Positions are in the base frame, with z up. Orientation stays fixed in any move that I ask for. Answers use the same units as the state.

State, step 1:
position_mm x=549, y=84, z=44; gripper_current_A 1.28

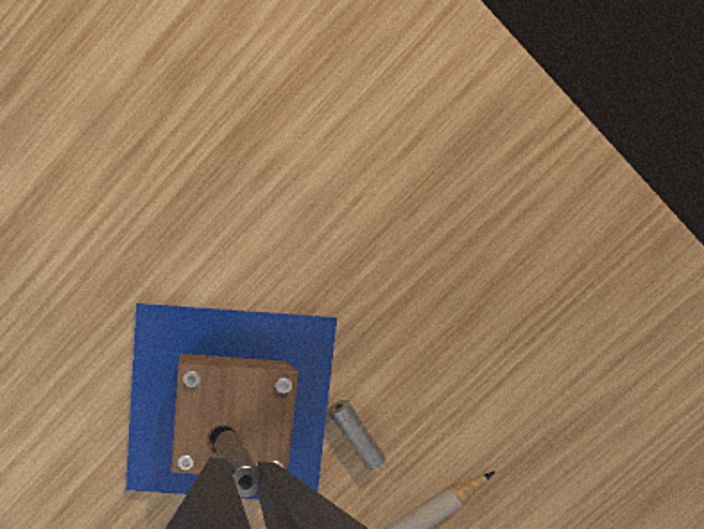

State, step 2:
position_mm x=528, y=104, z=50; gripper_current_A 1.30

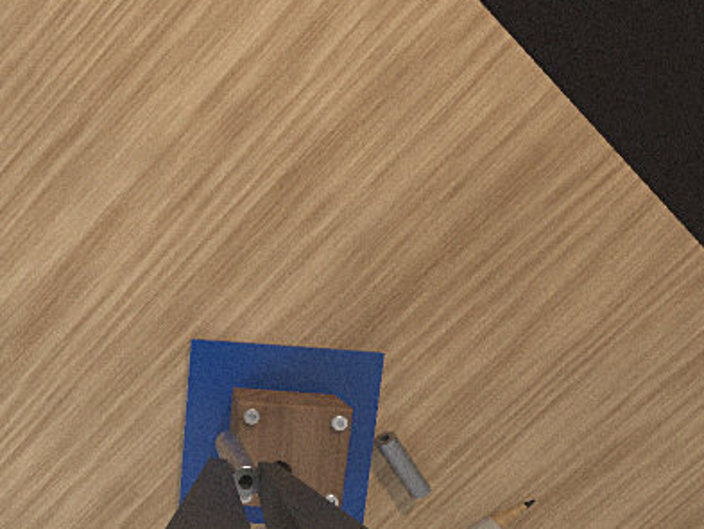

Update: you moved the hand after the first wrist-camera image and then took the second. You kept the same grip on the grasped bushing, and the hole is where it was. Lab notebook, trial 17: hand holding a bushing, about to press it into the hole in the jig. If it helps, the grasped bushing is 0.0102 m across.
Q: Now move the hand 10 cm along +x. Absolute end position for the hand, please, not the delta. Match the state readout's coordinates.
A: x=628, y=104, z=50
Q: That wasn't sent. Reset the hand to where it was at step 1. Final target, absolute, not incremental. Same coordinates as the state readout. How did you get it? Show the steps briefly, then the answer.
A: Now at x=528, y=104, z=50
Move by x=21, y=-20, z=-6
x: 528 + 21 = 549
y: 104 - 20 = 84
z: 50 - 6 = 44
Answer: x=549, y=84, z=44
